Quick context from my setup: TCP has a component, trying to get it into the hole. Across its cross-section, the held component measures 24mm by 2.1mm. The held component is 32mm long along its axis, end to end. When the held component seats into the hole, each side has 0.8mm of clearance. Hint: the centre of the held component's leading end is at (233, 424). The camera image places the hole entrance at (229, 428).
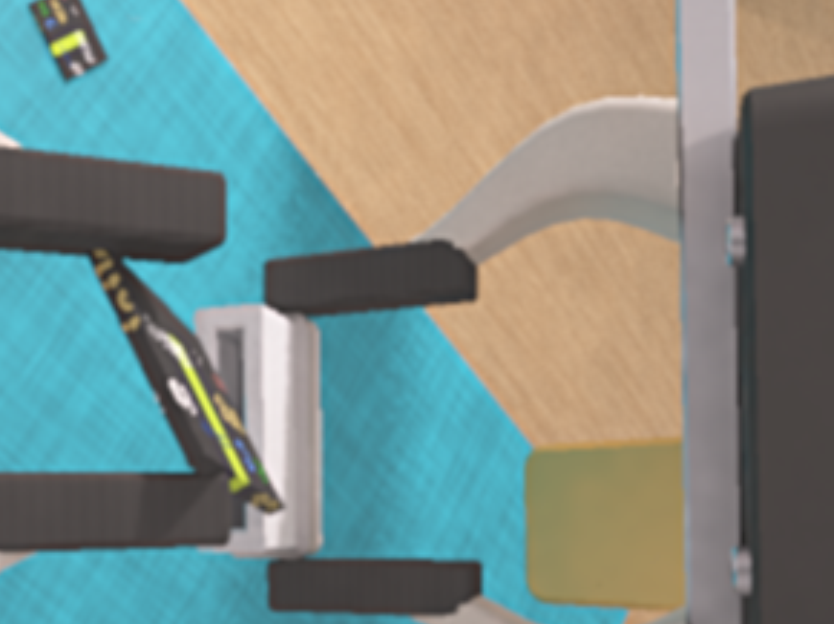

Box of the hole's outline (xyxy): [215, 327, 244, 529]
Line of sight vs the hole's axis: 19°
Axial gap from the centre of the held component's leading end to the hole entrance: 7.7 mm
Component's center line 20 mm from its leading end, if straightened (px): (170, 410)
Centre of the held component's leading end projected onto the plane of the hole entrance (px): (253, 429)
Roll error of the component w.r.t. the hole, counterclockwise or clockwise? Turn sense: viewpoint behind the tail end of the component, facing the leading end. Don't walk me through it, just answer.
Counterclockwise
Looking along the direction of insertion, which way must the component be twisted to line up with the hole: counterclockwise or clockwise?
clockwise
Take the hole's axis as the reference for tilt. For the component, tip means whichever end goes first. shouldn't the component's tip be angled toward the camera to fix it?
yes
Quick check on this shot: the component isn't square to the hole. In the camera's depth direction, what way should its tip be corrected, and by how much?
Toward the camera, 2°
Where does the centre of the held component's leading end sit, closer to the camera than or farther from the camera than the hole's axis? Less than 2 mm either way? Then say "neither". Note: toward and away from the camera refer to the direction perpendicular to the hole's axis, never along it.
Closer
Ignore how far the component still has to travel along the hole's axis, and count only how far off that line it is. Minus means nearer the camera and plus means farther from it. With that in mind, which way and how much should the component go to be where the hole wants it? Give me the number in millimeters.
+3.1 mm
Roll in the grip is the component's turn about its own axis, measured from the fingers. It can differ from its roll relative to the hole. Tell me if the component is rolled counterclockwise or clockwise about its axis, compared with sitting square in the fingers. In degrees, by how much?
28° counterclockwise
